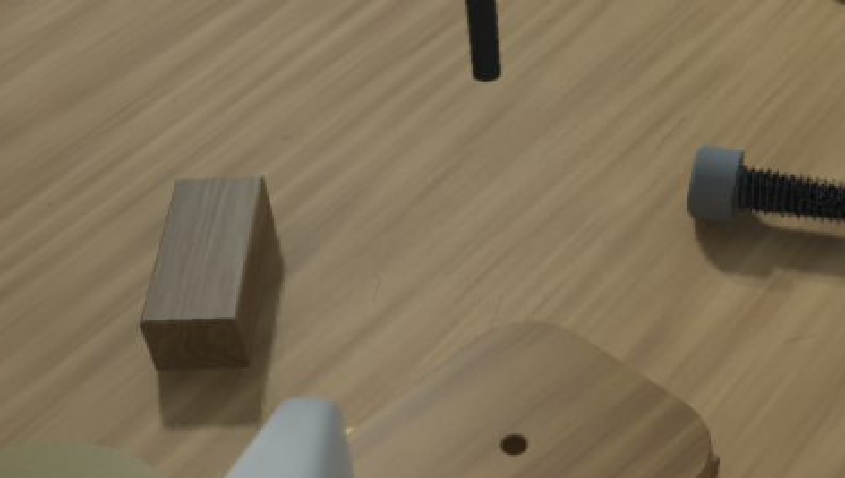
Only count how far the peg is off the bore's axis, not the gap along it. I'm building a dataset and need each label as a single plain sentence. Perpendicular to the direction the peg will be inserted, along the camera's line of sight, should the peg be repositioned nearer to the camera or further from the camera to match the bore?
It should be repositioned nearer to the camera.
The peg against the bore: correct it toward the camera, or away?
toward the camera
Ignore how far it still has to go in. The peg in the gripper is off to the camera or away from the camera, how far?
Away from the camera, 4 mm.
